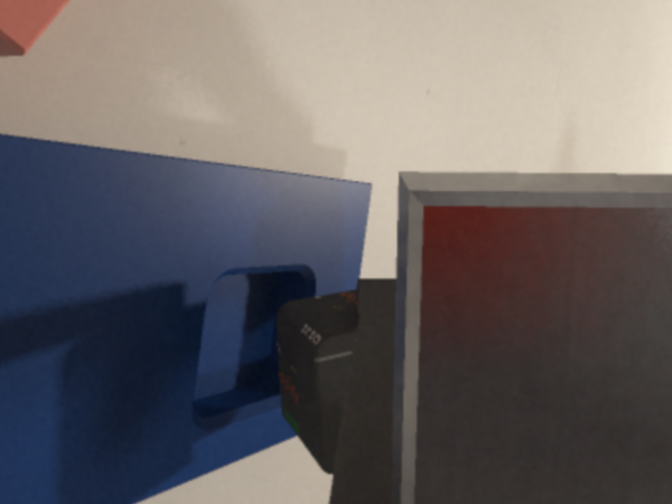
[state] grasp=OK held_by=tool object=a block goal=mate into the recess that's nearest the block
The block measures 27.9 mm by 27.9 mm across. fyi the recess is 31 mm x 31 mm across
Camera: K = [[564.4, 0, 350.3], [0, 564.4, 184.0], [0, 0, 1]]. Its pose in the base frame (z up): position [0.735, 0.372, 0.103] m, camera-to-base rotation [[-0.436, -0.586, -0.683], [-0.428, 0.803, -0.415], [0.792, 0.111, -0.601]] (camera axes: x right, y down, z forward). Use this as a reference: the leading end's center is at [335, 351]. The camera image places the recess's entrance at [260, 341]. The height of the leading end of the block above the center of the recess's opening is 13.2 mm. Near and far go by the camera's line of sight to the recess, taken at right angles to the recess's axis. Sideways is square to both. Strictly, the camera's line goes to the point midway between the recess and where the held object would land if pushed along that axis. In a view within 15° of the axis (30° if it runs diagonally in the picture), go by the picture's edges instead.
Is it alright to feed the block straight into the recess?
No. Tilt the block's back end 11° up in the image and 24° away from the camera, pivoting on its leading end. Turn it 12° clockwise, as seen from its back end. Move the block 4.0 mm down in the image and 10.5 mm towards the camera. Then guide it straight in.

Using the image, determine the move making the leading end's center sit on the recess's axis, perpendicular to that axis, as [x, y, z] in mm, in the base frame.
[9.6, 5.7, 0.0]

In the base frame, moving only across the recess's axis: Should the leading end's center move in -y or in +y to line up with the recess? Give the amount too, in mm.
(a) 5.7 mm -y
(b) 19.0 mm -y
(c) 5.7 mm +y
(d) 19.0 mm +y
c

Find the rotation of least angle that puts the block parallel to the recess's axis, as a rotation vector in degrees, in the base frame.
[15, -22, 0]

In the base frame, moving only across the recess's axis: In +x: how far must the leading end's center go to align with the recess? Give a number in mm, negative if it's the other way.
9.6

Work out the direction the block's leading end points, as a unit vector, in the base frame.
[-0.37, -0.25, -0.90]
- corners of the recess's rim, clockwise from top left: [216, 278], [313, 271], [297, 393], [196, 426]
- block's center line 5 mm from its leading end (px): [345, 359]
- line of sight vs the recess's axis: 48°
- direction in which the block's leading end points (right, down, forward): [-0.44, -0.09, 0.89]
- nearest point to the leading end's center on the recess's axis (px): [303, 358]
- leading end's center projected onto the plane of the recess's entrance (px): [293, 335]
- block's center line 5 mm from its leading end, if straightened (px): [353, 357]
